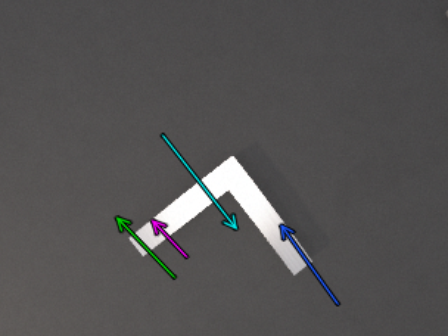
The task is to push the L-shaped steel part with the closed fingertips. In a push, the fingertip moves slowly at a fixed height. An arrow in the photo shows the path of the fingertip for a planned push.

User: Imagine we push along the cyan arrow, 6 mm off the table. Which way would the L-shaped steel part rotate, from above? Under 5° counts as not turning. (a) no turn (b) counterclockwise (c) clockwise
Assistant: a
